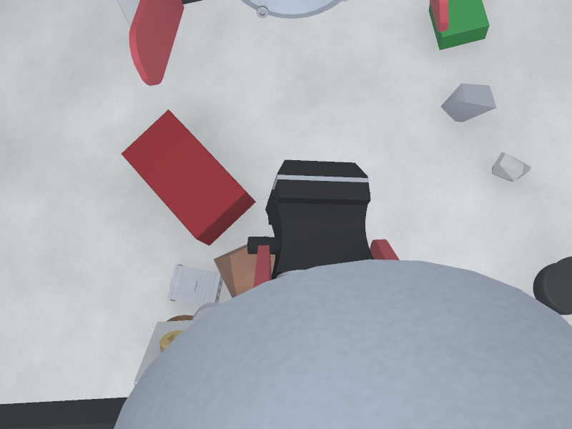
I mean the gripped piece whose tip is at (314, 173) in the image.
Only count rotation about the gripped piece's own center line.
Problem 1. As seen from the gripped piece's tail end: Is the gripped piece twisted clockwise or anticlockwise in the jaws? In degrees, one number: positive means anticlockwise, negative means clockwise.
-10.6
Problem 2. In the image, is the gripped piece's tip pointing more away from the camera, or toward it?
away
